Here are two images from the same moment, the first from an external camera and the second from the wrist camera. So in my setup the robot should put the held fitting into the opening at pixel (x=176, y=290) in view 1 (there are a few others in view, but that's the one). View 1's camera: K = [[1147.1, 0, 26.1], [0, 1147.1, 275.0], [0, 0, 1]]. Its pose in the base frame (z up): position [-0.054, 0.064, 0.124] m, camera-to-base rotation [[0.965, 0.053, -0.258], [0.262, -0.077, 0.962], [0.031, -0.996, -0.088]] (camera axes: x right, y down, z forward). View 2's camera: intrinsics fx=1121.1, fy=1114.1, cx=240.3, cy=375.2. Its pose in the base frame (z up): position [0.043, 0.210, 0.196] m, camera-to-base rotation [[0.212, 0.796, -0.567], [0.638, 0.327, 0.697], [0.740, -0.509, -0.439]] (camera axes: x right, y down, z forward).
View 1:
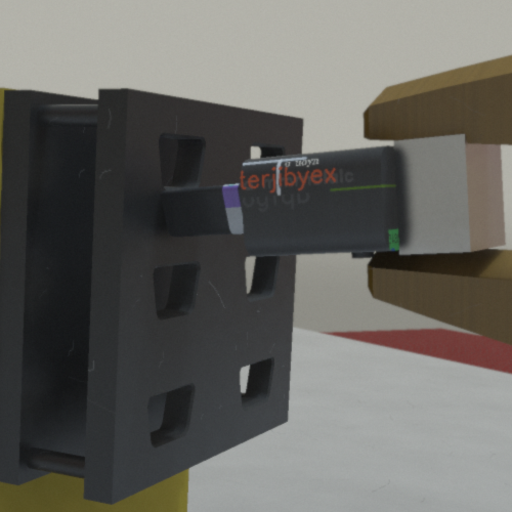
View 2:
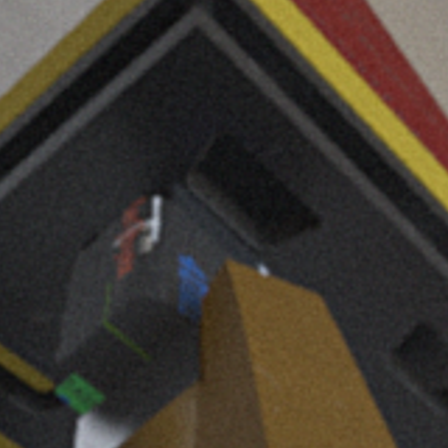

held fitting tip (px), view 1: (186, 212)
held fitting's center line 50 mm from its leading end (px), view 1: (396, 198)
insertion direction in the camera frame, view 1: [-0.84, -0.07, 0.54]
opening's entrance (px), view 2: (127, 292)
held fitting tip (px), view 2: (200, 241)
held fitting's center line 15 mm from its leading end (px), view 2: (201, 283)
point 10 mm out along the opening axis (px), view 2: (123, 326)
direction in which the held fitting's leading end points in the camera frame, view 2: [-0.04, -0.56, 0.83]
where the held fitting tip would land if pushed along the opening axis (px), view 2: (200, 236)
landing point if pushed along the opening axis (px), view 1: (180, 212)
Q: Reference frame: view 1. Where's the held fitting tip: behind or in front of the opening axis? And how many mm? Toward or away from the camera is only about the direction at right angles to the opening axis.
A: in front, 1.1 mm
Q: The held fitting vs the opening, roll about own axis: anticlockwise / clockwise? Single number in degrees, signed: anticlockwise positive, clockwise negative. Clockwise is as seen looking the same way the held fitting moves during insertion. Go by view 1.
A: +1
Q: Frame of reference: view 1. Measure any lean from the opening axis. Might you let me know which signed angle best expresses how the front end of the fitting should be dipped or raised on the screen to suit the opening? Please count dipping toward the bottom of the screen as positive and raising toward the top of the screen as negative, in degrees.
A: -6°
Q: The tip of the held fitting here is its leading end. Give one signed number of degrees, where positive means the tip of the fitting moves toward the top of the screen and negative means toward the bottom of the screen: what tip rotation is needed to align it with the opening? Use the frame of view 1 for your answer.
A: 6
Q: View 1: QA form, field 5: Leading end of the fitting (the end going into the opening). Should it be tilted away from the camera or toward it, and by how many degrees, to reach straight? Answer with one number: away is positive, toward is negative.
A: -5°
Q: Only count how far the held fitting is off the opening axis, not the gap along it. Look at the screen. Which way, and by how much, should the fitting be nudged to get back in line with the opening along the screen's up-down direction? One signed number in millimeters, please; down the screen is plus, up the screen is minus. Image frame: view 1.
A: +18.4 mm
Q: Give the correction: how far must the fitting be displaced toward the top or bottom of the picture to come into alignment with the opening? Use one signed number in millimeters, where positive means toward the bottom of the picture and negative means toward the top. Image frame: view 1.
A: +18.4 mm
